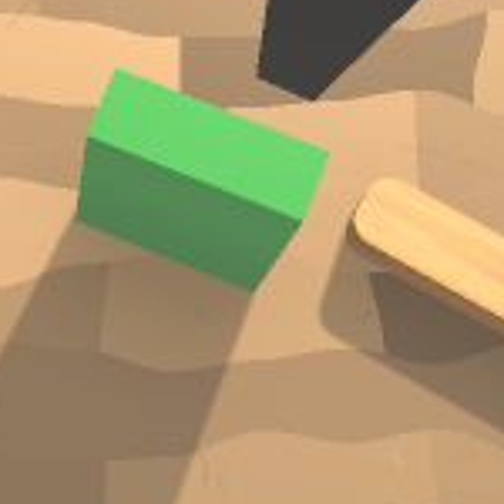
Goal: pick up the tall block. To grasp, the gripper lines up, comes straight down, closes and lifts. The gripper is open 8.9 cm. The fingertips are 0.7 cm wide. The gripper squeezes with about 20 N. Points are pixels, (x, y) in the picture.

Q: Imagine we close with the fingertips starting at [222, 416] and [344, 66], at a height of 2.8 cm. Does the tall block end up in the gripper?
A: Yes.
